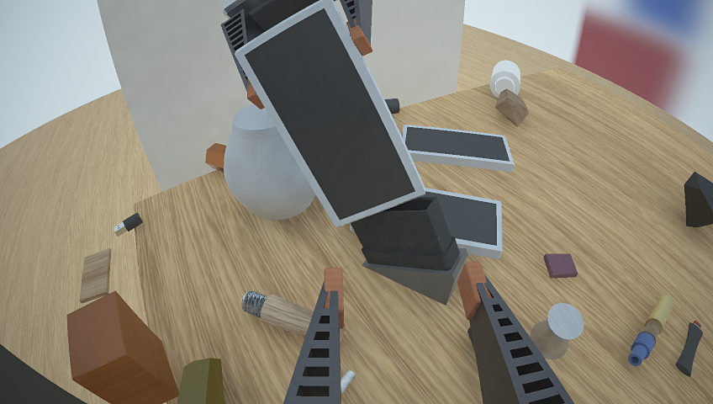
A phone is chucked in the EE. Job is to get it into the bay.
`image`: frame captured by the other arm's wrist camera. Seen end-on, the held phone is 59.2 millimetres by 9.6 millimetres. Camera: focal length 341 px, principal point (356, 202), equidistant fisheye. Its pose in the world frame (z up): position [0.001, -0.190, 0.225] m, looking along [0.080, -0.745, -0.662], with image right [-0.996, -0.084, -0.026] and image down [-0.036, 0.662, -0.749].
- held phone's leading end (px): (380, 208)
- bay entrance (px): (387, 205)
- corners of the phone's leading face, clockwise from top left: (340, 221), (423, 189), (424, 195), (339, 227)
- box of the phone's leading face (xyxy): [339, 189, 424, 227]
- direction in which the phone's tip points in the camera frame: [0.45, 0.80, 0.39]
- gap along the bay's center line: 2.7 mm
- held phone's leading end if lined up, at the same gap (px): (386, 202)
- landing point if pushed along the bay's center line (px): (382, 212)
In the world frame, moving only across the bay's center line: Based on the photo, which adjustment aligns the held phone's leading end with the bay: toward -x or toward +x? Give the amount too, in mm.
-x, 3.4 mm
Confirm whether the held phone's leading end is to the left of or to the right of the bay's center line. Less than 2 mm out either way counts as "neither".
left
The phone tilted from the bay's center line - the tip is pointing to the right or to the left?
right
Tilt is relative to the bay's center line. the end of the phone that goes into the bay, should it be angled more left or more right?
left
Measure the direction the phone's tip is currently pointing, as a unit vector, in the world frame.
[-0.44, 0.20, -0.87]
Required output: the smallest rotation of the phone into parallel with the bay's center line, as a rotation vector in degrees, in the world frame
[1, -2, -1]
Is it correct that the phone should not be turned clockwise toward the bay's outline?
No
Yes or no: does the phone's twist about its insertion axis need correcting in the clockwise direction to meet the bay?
Yes
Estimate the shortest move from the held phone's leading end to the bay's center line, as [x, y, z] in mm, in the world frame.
[-3.4, -6.6, -0.1]
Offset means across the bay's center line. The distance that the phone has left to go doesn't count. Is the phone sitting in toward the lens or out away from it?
in
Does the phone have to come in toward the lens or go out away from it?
out
